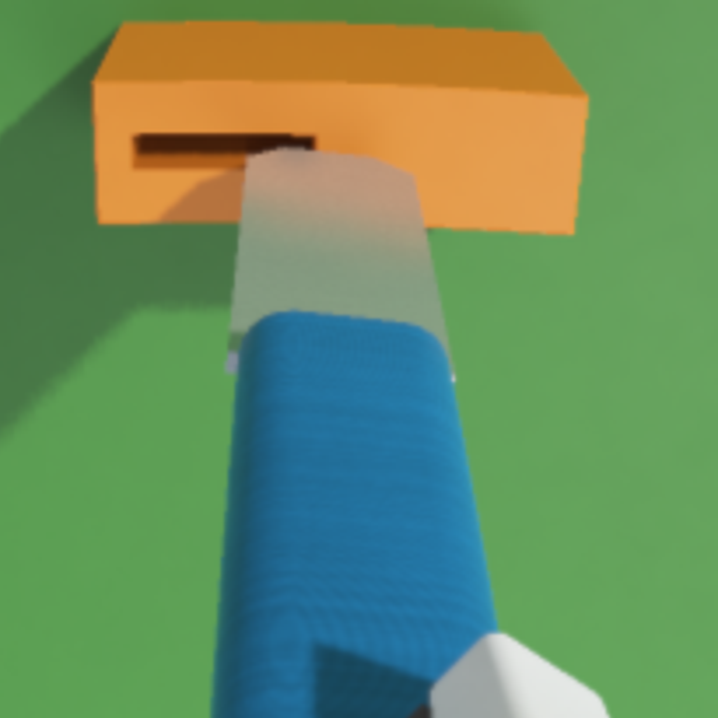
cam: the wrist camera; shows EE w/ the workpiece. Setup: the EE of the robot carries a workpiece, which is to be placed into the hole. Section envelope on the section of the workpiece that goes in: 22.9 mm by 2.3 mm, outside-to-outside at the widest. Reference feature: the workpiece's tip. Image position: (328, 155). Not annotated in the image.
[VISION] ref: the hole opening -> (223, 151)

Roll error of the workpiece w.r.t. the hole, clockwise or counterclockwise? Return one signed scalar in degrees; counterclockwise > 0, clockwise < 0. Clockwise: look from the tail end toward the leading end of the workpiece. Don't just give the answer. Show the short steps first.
Across its leading end, its midline runs from (285, 151) to (372, 160)
Matched to the hole, that would run from (285, 155) to (372, 157)
So it's rolled about 5° clockwise
Final answer: -5
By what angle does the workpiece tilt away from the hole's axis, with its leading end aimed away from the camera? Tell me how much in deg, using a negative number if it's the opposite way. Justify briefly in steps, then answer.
Leading end at (328, 155)
50 mm back along its center line: (336, 284)
If it were straight, that would be at (339, 274)
The difference has a component of 9.4 px farther from the camera
At about 8.04 px/mm, that's 9.4 / 8.04 = 1.2 mm
Its tail end leans asin(1.2 / 50) = 1° that way, so its leading end points closer to the camera
Final answer: -1
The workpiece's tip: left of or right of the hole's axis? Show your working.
Leading end at (328, 155), hole at (223, 151)
Gap along the axis ≈ 1.4 mm
Pushed straight in, it lands at (328, 153)
Its miss has a component of 105.2 px right
Scale that way ≈ 7.05 px/mm
Offset = 105.2 / 7.05 = 14.9 mm
Final answer: Right
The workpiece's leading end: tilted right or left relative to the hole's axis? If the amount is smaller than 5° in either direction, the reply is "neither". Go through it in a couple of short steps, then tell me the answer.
Leading end at (328, 155)
50 mm back along its center line: (336, 284)
If it were straight, that would be at (339, 274)
The difference has a component of 3.1 px left
At about 8.84 px/mm, that's 3.1 / 8.84 = 0.4 mm
Its tail end leans asin(0.4 / 50) = 0° that way
Final answer: neither
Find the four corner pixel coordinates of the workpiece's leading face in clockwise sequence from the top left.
(285, 147), (372, 157), (371, 164), (285, 155)
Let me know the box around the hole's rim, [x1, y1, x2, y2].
[130, 134, 316, 171]
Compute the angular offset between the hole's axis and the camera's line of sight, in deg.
16
